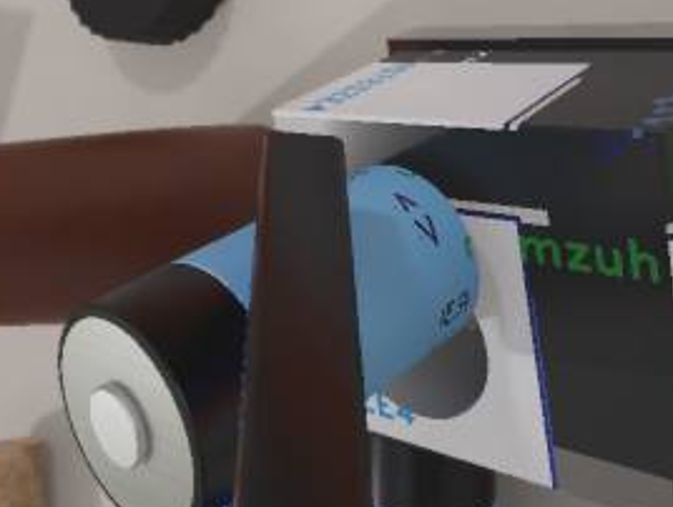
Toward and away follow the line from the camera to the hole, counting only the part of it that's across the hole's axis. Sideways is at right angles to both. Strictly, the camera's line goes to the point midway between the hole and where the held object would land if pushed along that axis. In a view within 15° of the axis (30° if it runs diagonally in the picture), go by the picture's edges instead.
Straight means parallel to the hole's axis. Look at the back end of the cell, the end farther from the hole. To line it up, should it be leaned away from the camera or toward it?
Toward it

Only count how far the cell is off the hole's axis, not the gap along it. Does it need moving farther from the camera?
Yes.

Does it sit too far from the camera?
No.

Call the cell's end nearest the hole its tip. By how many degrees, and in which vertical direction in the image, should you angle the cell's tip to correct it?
4.2° up

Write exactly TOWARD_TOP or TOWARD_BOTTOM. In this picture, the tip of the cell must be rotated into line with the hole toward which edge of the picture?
TOWARD_TOP

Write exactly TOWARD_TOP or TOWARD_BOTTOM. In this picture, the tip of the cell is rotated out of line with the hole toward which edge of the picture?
TOWARD_BOTTOM

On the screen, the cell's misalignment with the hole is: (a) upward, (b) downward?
(a) upward
